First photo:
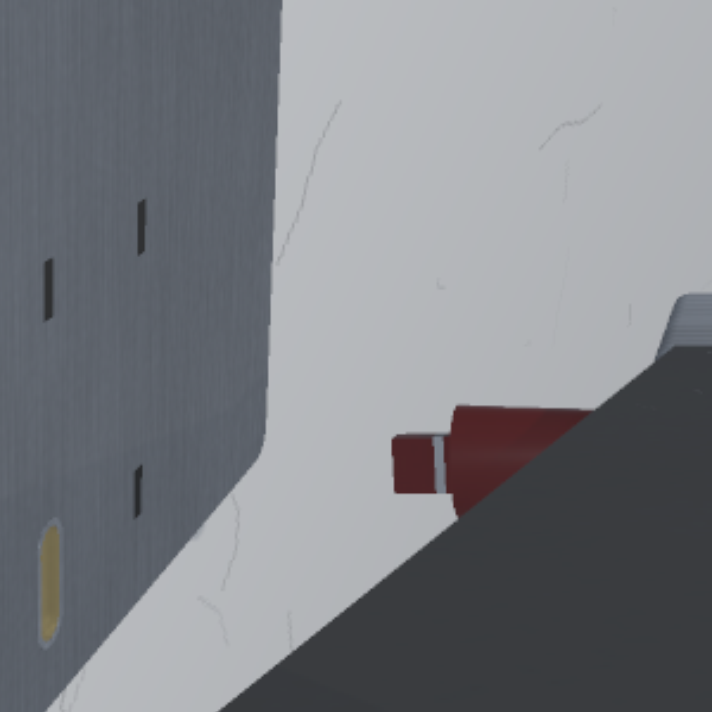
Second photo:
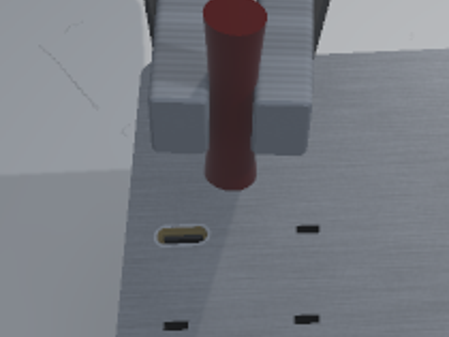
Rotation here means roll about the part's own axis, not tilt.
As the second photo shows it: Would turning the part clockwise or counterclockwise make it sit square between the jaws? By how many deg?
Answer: 9° counterclockwise

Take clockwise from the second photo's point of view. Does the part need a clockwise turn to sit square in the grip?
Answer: no

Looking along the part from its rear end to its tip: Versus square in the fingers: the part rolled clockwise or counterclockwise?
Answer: clockwise
